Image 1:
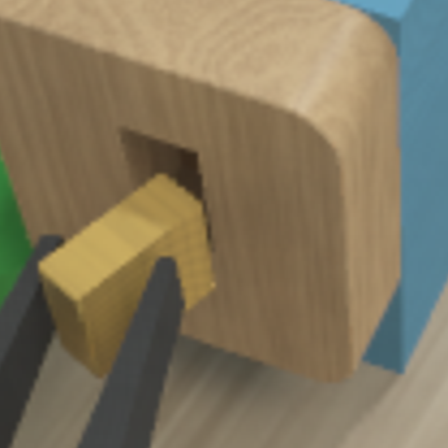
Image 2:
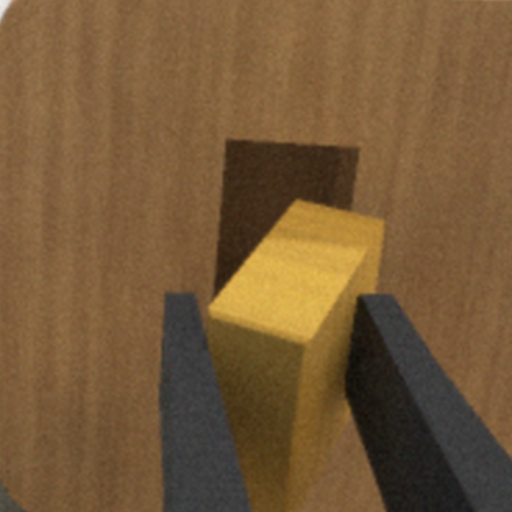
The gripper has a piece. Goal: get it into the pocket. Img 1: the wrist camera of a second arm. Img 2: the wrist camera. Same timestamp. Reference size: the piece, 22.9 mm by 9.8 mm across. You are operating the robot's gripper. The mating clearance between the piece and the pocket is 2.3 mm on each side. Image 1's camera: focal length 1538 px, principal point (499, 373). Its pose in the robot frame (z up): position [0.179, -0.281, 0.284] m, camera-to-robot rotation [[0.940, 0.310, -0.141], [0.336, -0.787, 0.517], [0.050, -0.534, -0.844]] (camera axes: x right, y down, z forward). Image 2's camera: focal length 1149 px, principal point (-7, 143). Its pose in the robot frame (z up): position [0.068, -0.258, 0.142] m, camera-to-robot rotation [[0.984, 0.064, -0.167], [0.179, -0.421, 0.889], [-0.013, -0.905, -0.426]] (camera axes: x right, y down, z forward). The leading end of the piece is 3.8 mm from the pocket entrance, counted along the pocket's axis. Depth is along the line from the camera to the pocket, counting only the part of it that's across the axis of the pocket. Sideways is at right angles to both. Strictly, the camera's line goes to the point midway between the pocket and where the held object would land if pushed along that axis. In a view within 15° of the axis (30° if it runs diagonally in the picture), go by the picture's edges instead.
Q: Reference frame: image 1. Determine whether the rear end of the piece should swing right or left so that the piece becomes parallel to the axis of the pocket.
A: Right

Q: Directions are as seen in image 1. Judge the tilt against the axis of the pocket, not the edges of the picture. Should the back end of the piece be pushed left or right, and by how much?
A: Right, 19.2°

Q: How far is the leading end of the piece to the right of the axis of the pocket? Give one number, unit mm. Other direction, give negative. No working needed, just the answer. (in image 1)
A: 6.5

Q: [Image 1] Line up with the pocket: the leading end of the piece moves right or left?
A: Left

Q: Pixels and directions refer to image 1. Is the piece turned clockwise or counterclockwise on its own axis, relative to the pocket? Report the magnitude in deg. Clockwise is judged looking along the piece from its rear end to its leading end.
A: 0.0°

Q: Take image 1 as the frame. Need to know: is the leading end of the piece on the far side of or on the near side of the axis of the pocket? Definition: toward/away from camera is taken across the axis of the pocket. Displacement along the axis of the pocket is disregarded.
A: Far side

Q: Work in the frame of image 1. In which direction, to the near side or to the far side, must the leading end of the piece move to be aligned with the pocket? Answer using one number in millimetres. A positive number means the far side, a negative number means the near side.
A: -0.7

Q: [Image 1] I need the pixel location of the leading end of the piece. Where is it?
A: (190, 230)

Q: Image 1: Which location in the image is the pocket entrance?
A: (168, 192)

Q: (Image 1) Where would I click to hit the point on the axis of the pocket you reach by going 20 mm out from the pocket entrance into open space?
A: (113, 280)

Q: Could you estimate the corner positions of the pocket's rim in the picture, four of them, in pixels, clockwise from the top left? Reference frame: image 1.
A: (117, 125), (197, 151), (215, 253), (141, 228)

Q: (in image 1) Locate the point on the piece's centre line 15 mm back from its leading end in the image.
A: (124, 282)

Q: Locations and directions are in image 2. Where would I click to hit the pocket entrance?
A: (280, 251)

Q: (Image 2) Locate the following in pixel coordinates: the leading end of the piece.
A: (329, 298)

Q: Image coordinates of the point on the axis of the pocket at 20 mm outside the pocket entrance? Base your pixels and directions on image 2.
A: (287, 351)

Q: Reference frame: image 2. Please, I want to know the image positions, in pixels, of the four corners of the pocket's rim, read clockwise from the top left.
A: (225, 138), (360, 147), (332, 355), (209, 344)

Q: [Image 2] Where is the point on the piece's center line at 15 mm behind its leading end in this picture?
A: (287, 364)

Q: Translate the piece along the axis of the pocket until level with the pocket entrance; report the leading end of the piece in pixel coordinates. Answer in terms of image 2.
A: (327, 280)

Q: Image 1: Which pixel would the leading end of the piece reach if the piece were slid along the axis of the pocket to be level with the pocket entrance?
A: (200, 214)
